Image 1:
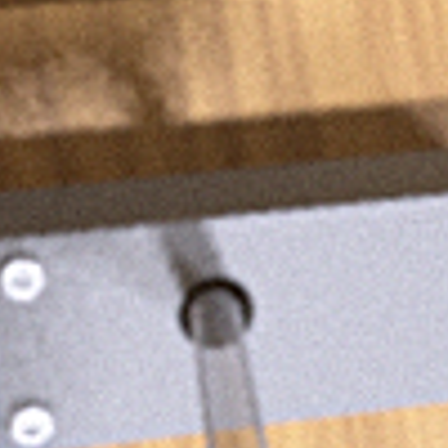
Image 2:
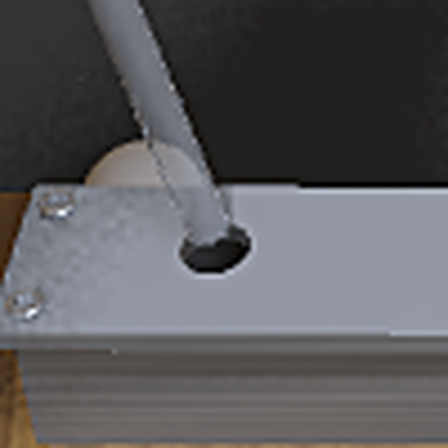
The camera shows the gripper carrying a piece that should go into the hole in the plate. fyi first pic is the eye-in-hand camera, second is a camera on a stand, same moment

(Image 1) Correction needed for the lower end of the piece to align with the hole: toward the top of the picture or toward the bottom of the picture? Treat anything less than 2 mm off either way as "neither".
neither
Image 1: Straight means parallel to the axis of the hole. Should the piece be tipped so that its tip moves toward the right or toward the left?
Its tip should move toward the left.
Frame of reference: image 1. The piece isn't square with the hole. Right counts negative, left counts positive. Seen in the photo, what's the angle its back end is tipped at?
10°
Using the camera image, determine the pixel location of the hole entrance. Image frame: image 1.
(216, 313)
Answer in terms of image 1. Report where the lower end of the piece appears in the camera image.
(215, 315)
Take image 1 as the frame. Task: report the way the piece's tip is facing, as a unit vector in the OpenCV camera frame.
[-0.01, -0.26, 0.97]
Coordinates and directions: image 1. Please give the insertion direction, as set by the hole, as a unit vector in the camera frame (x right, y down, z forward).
[-0.19, -0.26, 0.95]
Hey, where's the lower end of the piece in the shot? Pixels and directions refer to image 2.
(208, 229)
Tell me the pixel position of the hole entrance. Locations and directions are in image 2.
(215, 248)
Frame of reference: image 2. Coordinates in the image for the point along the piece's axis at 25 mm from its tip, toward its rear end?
(164, 123)
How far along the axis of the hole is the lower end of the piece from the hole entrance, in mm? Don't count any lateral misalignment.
3.5 mm
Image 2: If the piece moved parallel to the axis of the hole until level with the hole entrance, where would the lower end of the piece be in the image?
(211, 243)
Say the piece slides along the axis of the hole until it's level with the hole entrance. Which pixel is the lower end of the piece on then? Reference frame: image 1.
(209, 306)
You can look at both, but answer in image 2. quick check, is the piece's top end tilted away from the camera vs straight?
yes
